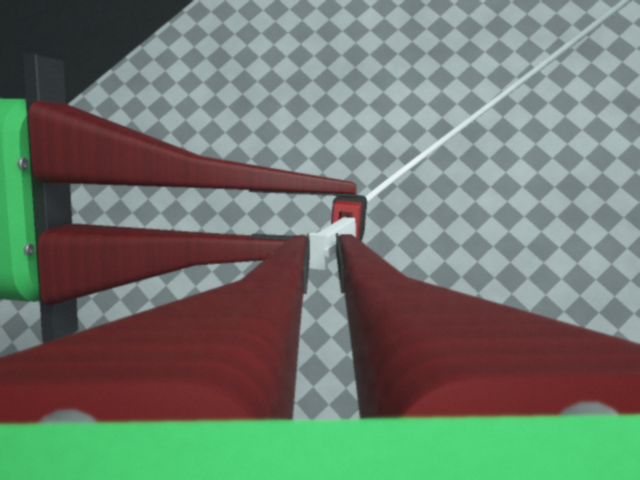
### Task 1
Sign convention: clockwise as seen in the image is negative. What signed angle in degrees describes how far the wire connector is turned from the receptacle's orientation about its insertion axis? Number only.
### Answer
5
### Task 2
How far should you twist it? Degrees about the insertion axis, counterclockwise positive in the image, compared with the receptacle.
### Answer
-5
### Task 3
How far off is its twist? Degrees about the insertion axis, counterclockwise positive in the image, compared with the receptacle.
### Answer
+5
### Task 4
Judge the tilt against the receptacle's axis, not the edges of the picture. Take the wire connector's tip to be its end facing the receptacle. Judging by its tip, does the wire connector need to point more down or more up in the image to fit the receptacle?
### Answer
down
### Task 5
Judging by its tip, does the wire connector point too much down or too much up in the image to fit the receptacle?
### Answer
up
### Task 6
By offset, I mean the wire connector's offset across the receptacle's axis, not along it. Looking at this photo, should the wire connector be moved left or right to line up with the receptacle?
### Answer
It should be moved left.
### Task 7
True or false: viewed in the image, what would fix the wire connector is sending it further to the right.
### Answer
False
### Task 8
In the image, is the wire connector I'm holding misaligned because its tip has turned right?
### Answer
Yes
